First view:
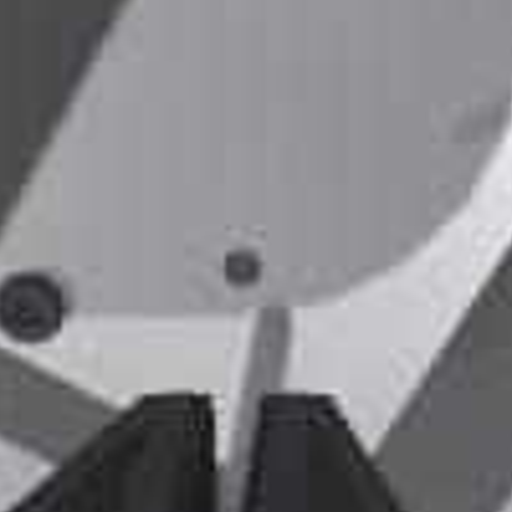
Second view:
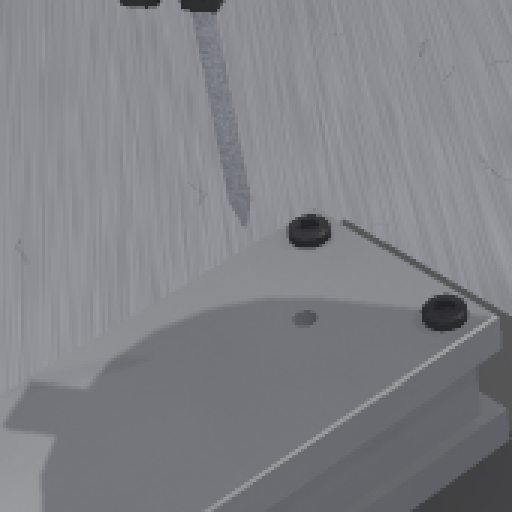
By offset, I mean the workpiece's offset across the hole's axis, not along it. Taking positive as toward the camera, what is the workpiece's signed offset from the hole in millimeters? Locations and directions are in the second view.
+2 mm

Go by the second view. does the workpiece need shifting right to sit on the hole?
yes
